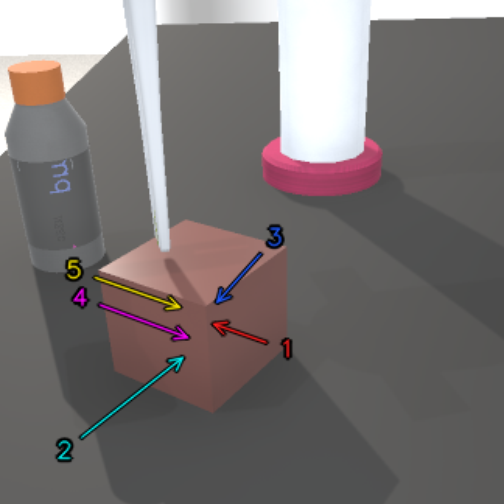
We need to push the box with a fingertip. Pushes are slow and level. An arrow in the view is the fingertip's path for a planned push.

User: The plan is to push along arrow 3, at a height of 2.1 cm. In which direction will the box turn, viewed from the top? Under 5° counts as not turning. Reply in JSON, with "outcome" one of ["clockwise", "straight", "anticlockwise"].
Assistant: {"outcome": "straight"}
